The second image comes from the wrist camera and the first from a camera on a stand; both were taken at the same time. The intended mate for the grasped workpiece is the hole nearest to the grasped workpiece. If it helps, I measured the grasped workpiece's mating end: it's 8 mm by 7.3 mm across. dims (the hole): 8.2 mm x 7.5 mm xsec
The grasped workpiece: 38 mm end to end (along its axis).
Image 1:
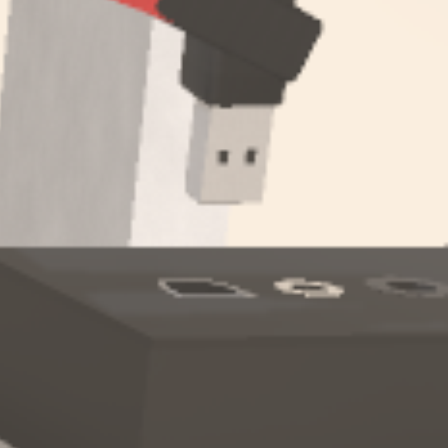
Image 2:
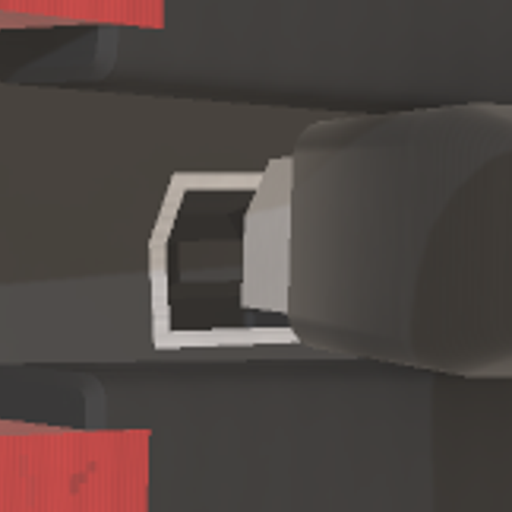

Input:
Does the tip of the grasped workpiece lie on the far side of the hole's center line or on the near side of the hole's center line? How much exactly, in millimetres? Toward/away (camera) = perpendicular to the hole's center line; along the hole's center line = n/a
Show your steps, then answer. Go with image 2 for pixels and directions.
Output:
Image 2: tip at (321, 234), hole at (241, 258)
Image 1: tip at (218, 195), hole at (201, 289)
Let g be the gap along the axis, d the offset away from image 2's camera, and s the offset downward in image 2
s ≈ 0.2 mm
In image 2 it looks 4.1 mm out along the axis: 0.3 g + 0.96 d = 4.1
In image 1 it looks 11.0 mm out along the axis: 0.98 g + 0.14 d - 0.13 s = 11.0
Solving: g = 11.1 mm, d = 0.8 mm
Answer: far side, 0.8 mm
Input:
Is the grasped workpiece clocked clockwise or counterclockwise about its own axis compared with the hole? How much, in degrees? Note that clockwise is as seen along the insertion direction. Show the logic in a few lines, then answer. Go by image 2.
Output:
Across its tip, its midline runs from (319, 307) to (323, 161)
Matched to the hole, that would run from (323, 307) to (319, 161)
So it's rolled about 3° clockwise
Answer: clockwise, 3 degrees
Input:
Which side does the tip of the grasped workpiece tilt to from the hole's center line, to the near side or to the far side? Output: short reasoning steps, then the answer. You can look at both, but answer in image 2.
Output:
Tip at (321, 234)
20 mm back along its center line: (451, 239)
If it were straight, that would be at (466, 183)
The difference has a component of 31.9 px to the near side
At about 21.69 px/mm, that's 31.9 / 21.69 = 1.5 mm
Its tail end leans asin(1.5 / 20) = 4° that way, so its tip points to the far side
Answer: far side
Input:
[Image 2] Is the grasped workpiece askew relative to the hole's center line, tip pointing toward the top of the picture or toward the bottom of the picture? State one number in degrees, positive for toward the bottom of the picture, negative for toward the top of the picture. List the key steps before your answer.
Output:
Tip at (321, 234)
20 mm back along its center line: (451, 239)
If it were straight, that would be at (466, 183)
The difference has a component of 47.0 px toward the bottom of the picture
At about 23.52 px/mm, that's 47.0 / 23.52 = 2.0 mm
Its tail end leans asin(2.0 / 20) = 6° that way, so its tip points toward the top of the picture
Answer: -6
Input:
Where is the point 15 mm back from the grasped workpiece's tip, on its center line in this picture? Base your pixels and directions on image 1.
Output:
(233, 70)
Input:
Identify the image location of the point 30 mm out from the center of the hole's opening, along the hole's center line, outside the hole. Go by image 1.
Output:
(227, 33)
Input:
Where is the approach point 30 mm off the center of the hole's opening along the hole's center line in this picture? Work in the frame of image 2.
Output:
(437, 188)
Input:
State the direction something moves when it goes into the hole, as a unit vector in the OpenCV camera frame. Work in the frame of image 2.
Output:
[-0.44, 0.10, 0.89]
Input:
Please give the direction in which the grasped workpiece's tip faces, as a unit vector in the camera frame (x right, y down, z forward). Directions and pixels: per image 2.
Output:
[-0.41, -0.02, 0.91]
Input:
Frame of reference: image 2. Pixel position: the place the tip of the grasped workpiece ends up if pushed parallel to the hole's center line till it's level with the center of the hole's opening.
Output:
(257, 257)
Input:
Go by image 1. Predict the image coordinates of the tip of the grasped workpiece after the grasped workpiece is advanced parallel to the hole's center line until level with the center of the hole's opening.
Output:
(208, 289)
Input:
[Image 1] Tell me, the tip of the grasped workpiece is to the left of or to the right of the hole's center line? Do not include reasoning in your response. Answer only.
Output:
right
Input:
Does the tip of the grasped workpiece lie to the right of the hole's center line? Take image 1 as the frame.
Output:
yes
